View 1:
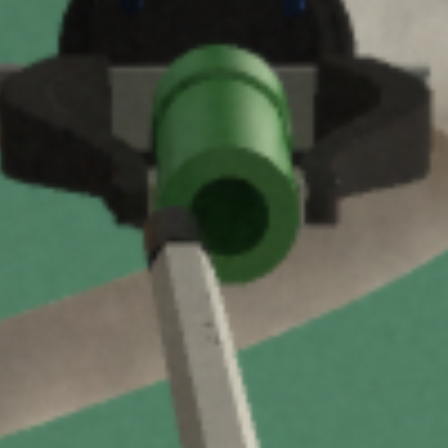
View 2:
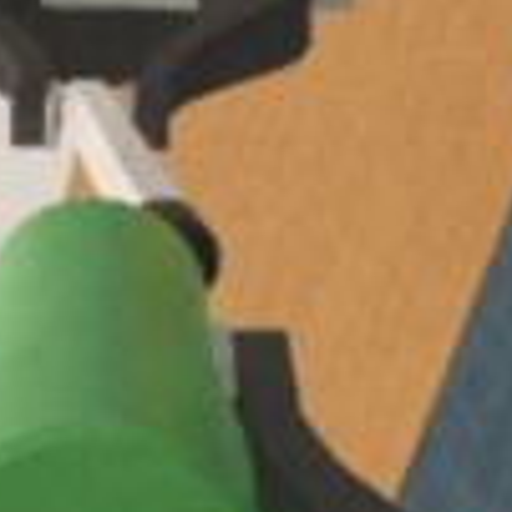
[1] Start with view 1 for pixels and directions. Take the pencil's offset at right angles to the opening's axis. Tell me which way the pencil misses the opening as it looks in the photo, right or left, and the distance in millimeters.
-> Left, 8.5 millimeters
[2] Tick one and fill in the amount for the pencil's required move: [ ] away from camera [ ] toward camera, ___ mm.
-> Away from camera, 1.2 mm
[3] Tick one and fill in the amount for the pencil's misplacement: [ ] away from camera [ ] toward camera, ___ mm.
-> Toward camera, 1.2 mm
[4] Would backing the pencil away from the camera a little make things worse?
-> No
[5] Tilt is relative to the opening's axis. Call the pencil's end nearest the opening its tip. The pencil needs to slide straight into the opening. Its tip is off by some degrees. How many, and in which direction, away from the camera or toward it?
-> 6 degrees, toward the camera.
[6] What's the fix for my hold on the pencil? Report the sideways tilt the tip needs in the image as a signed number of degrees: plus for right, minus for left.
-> 5°
